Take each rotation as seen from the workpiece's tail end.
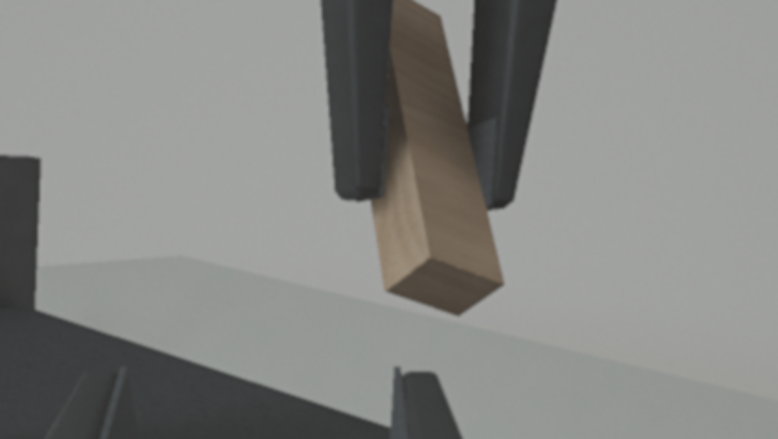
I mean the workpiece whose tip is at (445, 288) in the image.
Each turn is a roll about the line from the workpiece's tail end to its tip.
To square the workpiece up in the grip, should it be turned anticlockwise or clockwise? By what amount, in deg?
clockwise, 22°

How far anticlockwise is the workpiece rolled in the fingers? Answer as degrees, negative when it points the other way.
22
